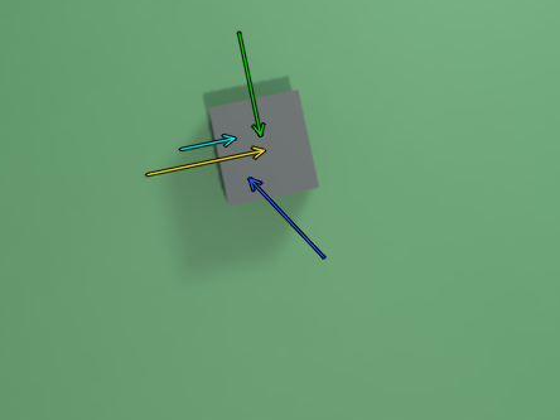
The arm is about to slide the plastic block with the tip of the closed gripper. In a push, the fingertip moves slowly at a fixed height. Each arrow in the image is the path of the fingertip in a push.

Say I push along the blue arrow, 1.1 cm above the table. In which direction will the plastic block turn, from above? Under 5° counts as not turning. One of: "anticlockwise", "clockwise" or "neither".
clockwise
